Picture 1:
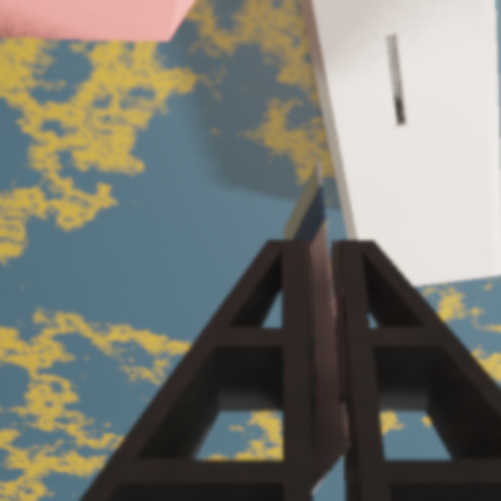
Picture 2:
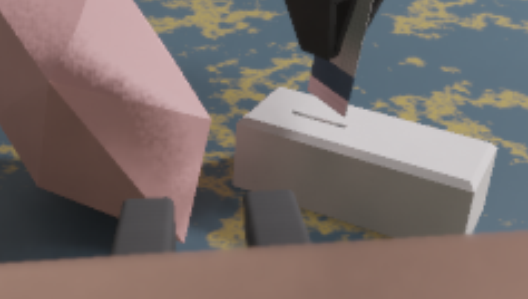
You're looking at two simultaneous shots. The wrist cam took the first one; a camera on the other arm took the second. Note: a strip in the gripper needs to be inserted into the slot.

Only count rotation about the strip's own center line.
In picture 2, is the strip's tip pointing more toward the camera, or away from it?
away

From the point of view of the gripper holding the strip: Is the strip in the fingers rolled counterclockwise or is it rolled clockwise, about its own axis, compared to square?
clockwise
